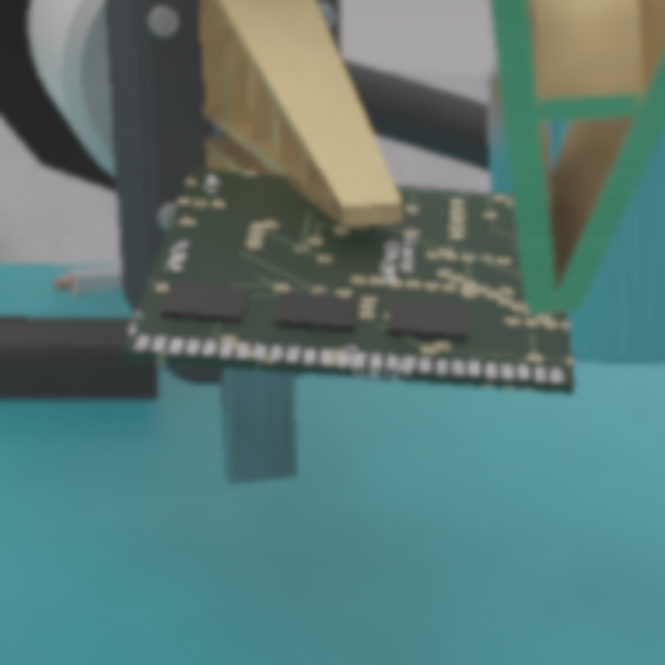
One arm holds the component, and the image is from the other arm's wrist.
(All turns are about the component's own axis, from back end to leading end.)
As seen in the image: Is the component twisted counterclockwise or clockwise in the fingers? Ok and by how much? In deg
Clockwise, 4 deg
